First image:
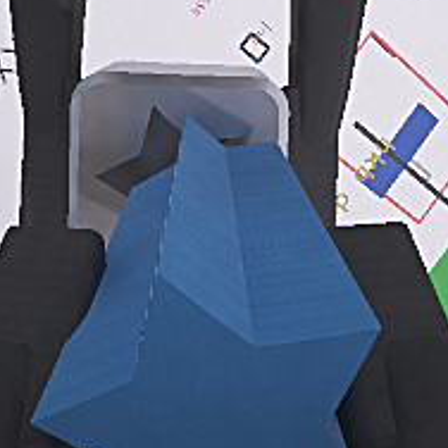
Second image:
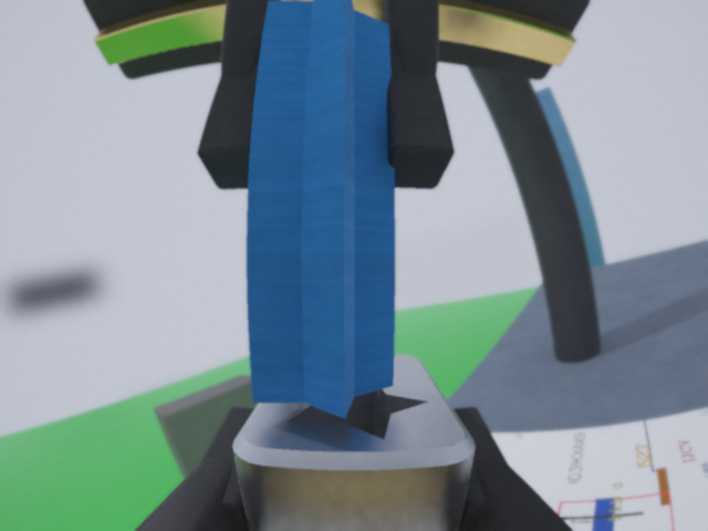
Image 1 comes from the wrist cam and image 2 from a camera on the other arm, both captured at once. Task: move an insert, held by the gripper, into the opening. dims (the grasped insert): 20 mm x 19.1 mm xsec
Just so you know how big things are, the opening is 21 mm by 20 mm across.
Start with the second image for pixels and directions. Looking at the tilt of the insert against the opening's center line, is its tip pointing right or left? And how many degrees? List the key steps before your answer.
Tip at [320, 387]
50 mm back along its center line: [323, 58]
If it were straight, that would be at [323, 58]
The difference has a component of 0.0 px right
At about 6.39 px/mm, that's 0.0 / 6.39 = 0.0 mm
Its back end leans asin(0.0 / 50) = 0° that way
Answer: 0°

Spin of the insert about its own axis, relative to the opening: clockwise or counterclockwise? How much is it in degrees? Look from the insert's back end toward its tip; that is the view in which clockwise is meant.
counterclockwise, 3°

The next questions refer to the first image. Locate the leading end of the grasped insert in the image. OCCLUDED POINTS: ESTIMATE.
[212, 187]

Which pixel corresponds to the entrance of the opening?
[175, 181]

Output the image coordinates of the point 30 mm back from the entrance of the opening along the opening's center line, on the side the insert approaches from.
[162, 253]

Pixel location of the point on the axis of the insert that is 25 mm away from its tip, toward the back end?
[214, 248]

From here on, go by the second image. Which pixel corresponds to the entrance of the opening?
[355, 403]

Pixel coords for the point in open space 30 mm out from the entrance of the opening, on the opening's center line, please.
[355, 194]

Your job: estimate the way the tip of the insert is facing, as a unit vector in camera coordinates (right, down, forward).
[0.00, 1.00, 0.02]

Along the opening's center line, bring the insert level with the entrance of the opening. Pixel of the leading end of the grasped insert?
[321, 403]

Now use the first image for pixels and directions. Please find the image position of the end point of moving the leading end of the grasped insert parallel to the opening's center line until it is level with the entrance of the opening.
[211, 183]
